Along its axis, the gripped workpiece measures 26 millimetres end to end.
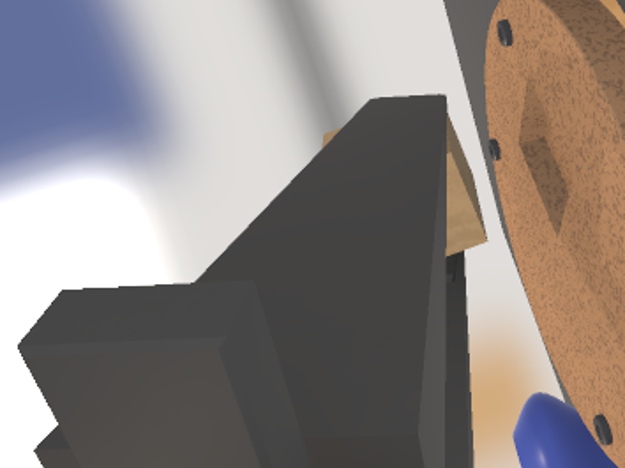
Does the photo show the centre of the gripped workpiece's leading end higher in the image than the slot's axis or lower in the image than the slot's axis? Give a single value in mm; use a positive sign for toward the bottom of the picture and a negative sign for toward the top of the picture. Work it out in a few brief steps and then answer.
Leading end at [463, 165], slot at [542, 157]
Gap along the axis ≈ 16.3 mm
Pushed straight in, it lands at [536, 146]
Its miss has a component of 11.6 px toward the top of the picture
Scale that way ≈ 4.74 px/mm
Offset = 11.6 / 4.74 = 2.4 mm
Answer: -2.4

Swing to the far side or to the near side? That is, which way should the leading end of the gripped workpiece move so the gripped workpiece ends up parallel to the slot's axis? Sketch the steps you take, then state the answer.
If it were straight, the gripped workpiece would be seen about 80° from end-on
It's seen about 95° from end-on
Its back end leans 95 - 80 = 15° to the far side, so its leading end points to the near side
Answer: Far side

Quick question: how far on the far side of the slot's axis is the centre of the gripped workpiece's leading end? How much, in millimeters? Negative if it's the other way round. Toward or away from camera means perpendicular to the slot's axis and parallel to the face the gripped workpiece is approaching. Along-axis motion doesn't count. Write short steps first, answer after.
Leading end at [463, 165], slot at [542, 157]
Gap along the axis ≈ 16.3 mm
Pushed straight in, it lands at [536, 146]
Its miss has a component of 3.9 px to the far side
Scale that way ≈ 1.28 px/mm
Offset = 3.9 / 1.28 = 3.0 mm
Answer: +3.0

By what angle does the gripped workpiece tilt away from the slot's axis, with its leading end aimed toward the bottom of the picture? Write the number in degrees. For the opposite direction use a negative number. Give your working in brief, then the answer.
Leading end at [463, 165]
10 mm back along its center line: [417, 181]
If it were straight, that would be at [416, 176]
The difference has a component of 4.6 px toward the bottom of the picture
At about 4.88 px/mm, that's 4.6 / 4.88 = 0.9 mm
Its back end leans asin(0.9 / 10) = 5° that way, so its leading end points toward the top of the picture
Answer: -5

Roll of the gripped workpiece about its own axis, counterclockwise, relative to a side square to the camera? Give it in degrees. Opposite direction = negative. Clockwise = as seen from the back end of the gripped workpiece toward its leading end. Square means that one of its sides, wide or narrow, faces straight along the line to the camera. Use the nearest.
-34

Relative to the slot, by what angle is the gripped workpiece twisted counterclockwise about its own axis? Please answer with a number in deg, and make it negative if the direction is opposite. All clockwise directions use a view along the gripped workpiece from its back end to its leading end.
+24

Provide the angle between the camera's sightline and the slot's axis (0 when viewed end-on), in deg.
74

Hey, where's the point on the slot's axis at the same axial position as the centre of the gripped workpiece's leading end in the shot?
[468, 176]
